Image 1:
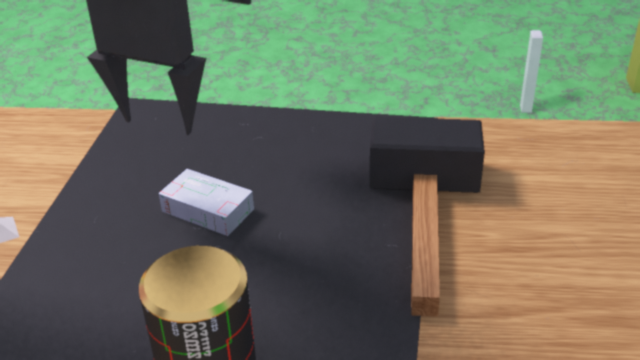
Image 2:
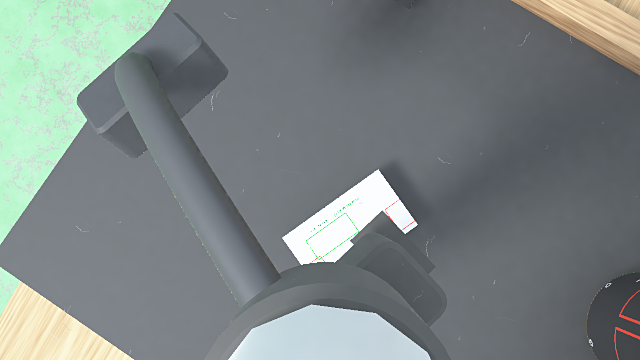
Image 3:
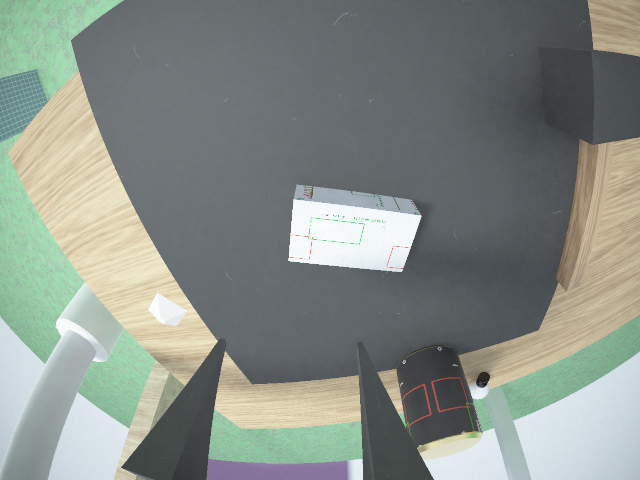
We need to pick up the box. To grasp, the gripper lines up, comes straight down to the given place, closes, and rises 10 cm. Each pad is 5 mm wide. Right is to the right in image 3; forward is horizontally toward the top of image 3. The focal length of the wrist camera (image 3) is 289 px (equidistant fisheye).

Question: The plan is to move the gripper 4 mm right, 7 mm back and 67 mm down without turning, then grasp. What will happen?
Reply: The fingers miss it, and close on air.
